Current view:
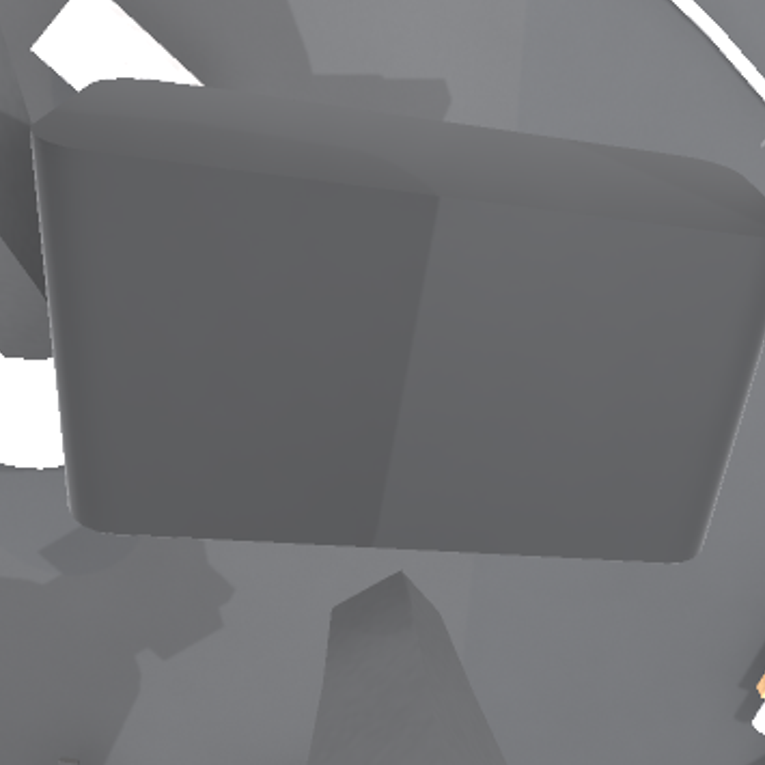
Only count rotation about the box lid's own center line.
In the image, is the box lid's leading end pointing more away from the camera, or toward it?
Away

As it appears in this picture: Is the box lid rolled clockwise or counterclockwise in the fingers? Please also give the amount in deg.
5° counterclockwise
